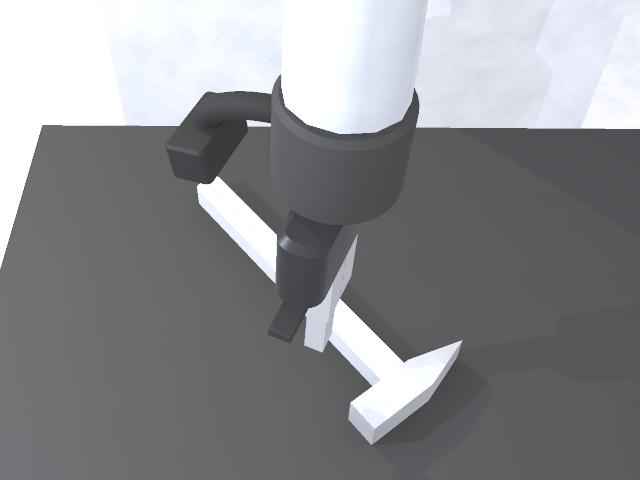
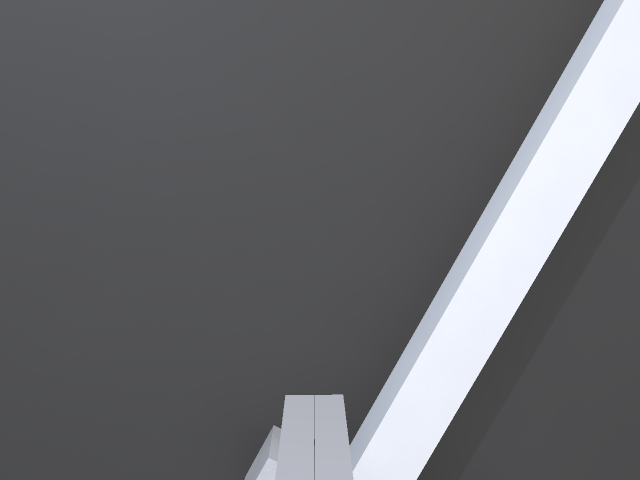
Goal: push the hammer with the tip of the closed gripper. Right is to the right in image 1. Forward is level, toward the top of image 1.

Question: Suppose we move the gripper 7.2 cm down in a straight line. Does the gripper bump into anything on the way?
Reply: Yes
